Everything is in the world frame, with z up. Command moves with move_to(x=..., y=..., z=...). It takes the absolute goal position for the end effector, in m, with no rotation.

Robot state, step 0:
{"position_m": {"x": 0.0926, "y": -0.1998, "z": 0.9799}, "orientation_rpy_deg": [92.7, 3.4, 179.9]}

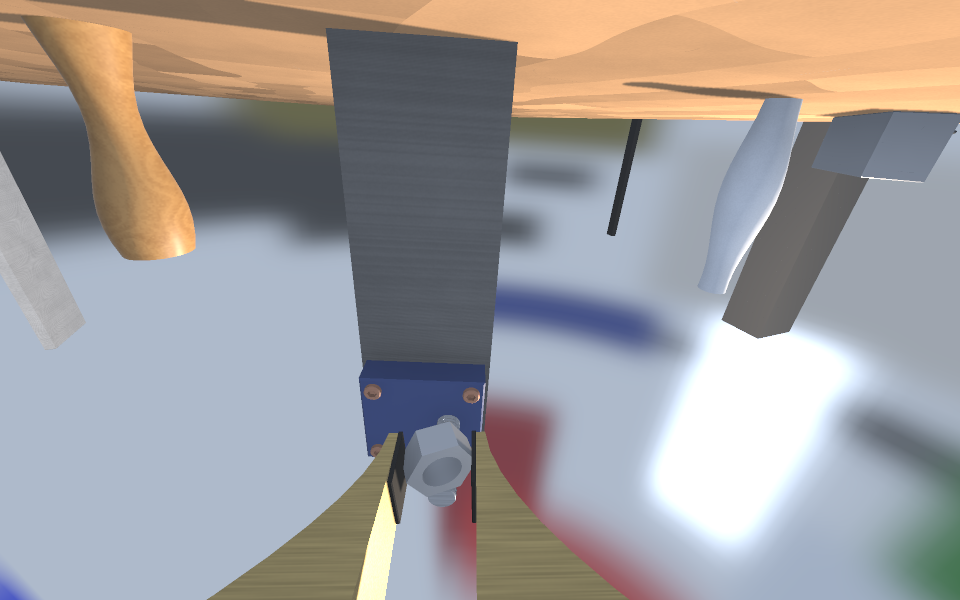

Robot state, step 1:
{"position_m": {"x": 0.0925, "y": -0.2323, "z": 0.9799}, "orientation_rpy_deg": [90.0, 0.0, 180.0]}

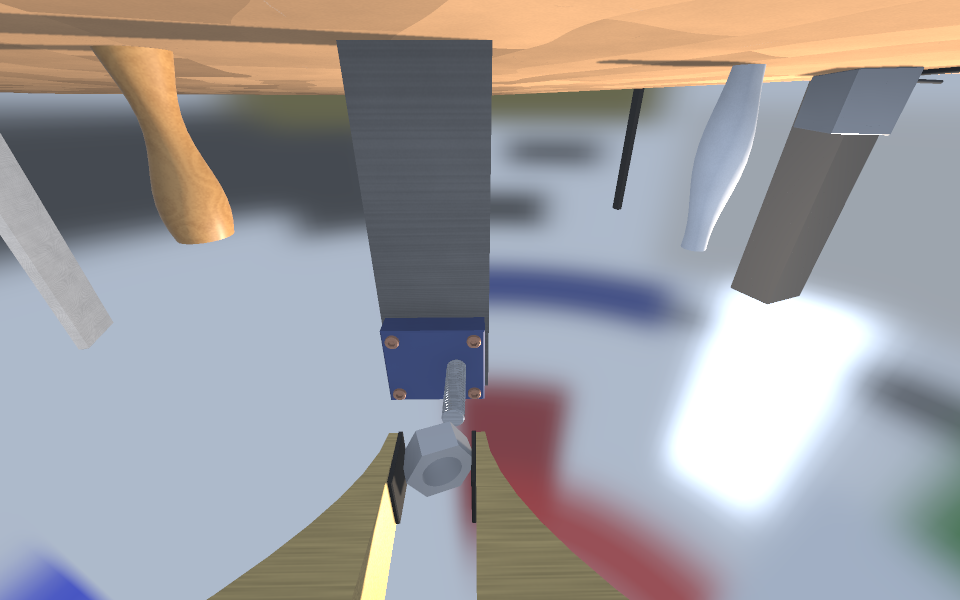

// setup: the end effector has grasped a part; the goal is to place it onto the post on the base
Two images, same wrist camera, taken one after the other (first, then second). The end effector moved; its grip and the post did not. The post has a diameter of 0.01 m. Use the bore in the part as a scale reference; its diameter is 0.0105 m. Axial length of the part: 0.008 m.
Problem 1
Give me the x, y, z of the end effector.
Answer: {"x": 0.0925, "y": -0.2323, "z": 0.9799}
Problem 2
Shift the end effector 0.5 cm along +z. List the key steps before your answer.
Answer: Now at {"x": 0.0925, "y": -0.2323, "z": 0.9799}
Move by {"x": 0.0000, "y": 0.0000, "z": 0.0050}
x: 0.0925 + 0.0000 = 0.0925
y: -0.2323 + 0.0000 = -0.2323
z: 0.9799 + 0.0050 = 0.9849
=> move_to(x=0.0925, y=-0.2323, z=0.9849)
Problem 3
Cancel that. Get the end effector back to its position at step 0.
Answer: move_to(x=0.0926, y=-0.1998, z=0.9799)
